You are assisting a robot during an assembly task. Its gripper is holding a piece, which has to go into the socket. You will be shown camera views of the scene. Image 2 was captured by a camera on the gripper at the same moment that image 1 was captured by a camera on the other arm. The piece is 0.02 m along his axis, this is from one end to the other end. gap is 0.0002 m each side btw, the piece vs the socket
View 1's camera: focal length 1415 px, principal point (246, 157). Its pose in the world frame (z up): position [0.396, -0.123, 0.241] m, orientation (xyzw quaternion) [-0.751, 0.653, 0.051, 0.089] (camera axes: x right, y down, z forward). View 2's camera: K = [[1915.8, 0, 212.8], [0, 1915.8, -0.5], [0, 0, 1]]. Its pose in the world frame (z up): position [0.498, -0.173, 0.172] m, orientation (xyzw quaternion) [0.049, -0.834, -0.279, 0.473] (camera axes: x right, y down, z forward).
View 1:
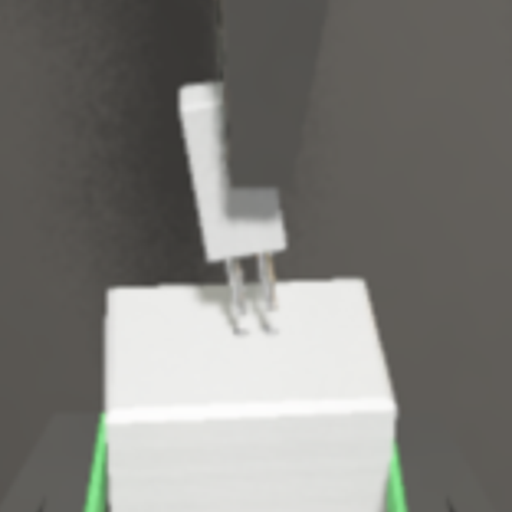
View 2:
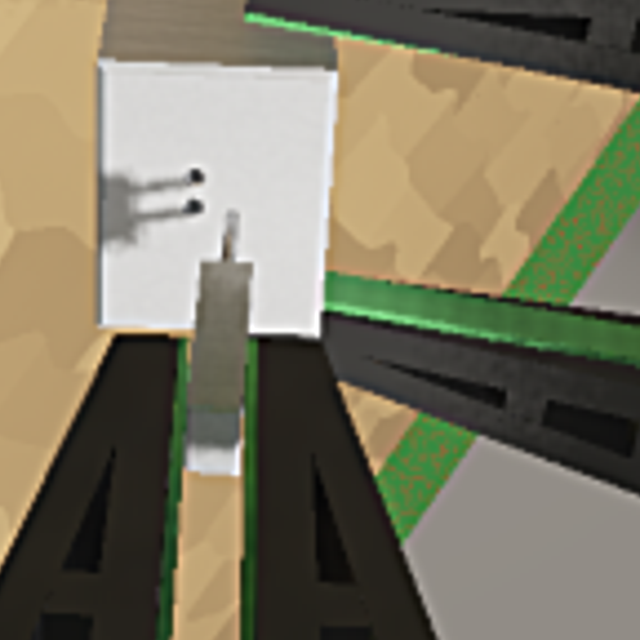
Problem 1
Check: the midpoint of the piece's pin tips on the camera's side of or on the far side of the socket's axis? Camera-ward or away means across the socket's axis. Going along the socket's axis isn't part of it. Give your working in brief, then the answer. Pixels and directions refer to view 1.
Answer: View 1: tip at (257, 311), socket at (256, 330)
View 2: tip at (231, 228), socket at (193, 192)
Let g be the gap along the axis, d the offset away from view 1's camera, and s the offset to the right in view 1
s ≈ 0.1 mm
In view 1 it looks 1.6 mm out along the axis: 0.79 g + 0.62 d = 1.6
In view 2 it looks 2.9 mm across the axis (right is positive): -1.0 d + 0.06 s = 2.9
Solving: g = 4.3 mm, d = -2.9 mm
Answer: camera's side
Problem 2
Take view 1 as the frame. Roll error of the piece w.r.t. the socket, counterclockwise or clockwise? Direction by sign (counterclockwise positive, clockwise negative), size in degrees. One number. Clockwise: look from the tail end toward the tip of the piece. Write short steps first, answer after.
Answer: Across its tip, its midline runs from (236, 314) to (278, 307)
Matched to the socket, that would run from (236, 314) to (278, 307)
So it's rolled about 0°
Answer: 0
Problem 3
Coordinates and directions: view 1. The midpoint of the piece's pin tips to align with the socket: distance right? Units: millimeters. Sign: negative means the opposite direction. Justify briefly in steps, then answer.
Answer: Tip at (257, 311), socket at (256, 330)
Gap along the axis ≈ 4.3 mm
Pushed straight in, it lands at (256, 352)
Its miss has a component of 0.8 px right
Scale that way ≈ 11.87 px/mm
Offset = 0.8 / 11.87 = 0.1 mm
Answer: -0.1
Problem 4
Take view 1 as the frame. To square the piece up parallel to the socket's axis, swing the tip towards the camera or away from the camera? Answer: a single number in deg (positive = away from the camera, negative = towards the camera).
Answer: +1
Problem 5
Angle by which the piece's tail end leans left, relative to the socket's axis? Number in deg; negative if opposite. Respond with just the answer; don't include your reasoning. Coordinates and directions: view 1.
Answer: +9
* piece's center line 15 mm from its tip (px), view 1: (230, 153)
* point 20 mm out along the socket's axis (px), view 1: (259, 126)
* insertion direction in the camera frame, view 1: [-0.01, 0.86, 0.51]
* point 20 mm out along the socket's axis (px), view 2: (182, 357)
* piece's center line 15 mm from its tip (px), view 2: (217, 380)
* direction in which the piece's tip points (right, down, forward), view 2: [0.07, -0.56, 0.82]
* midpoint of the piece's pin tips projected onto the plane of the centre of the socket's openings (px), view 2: (232, 196)
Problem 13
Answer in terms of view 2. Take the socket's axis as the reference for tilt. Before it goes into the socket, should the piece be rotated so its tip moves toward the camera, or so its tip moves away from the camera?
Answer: It should be rotated so its tip moves away from the camera.
